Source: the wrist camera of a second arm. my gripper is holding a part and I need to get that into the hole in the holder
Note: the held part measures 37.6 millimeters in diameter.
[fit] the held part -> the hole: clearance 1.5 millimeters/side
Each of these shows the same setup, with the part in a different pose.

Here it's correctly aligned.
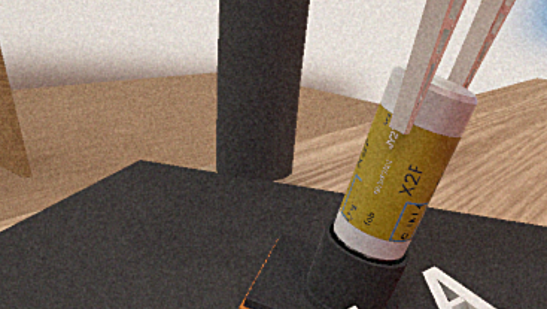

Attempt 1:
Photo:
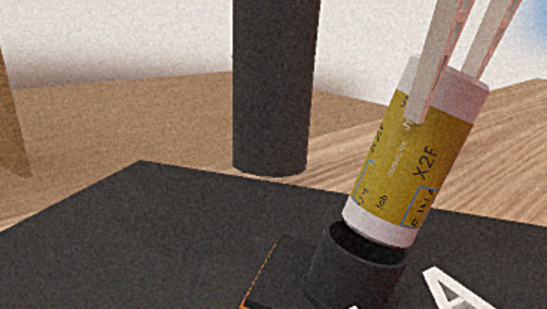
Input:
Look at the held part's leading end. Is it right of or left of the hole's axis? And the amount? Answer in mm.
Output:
right, 1 mm

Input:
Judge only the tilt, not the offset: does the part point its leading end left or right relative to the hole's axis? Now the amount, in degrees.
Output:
left, 2°

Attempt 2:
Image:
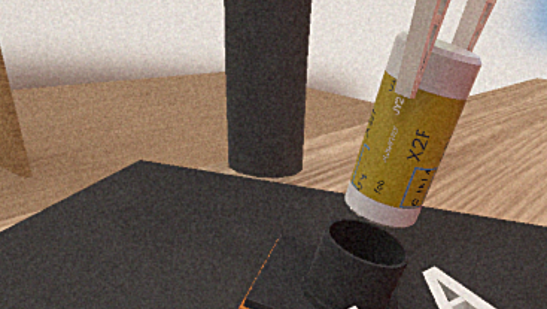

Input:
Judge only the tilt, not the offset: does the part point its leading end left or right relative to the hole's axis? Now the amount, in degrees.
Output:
right, 3°

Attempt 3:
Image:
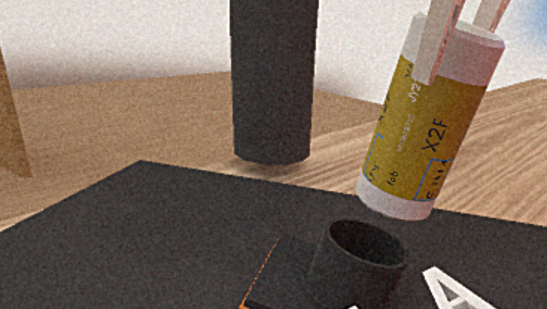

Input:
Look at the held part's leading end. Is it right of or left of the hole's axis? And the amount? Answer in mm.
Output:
right, 3 mm

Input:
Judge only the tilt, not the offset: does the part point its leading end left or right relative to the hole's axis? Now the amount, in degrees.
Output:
right, 2°

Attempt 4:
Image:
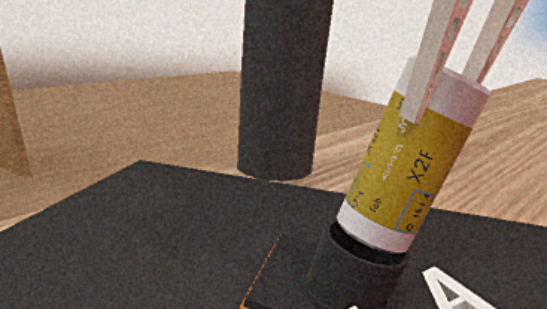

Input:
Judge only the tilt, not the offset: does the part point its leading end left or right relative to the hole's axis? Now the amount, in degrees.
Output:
left, 3°
